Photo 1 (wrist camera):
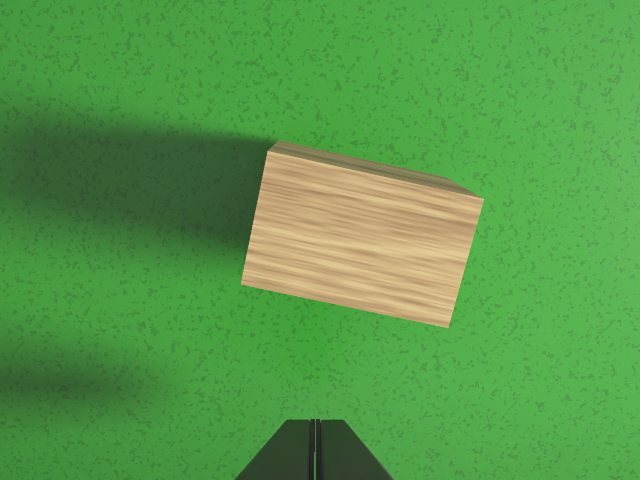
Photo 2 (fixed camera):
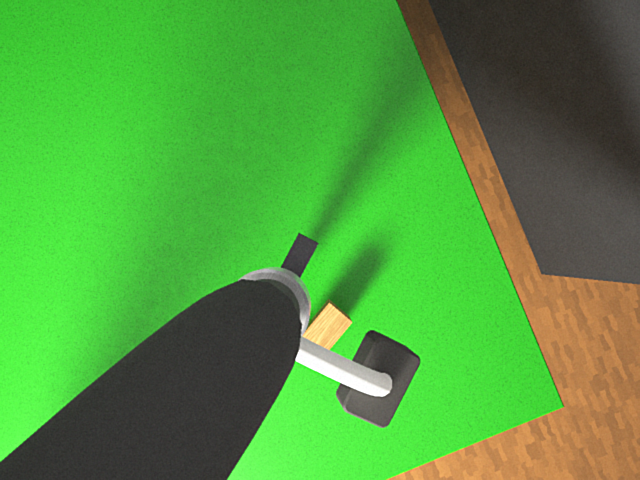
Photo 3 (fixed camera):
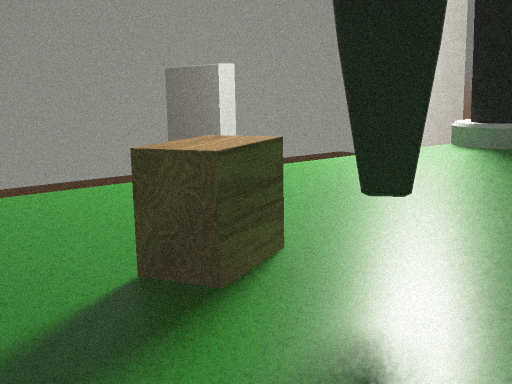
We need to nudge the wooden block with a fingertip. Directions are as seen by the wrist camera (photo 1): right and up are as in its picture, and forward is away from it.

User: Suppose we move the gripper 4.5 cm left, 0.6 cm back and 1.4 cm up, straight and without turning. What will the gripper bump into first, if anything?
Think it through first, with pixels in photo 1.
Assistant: Path of the gripper's tip: (315, 441) to (128, 389)
Height above the table: 2.5 cm to 2.8 cm
Nothing is in the way.
Answer: Nothing

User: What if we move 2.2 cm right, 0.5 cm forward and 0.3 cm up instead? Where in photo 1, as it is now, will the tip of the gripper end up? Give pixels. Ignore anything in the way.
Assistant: (400, 425)

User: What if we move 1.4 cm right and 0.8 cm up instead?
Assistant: (371, 409)

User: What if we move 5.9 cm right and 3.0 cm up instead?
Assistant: (552, 320)
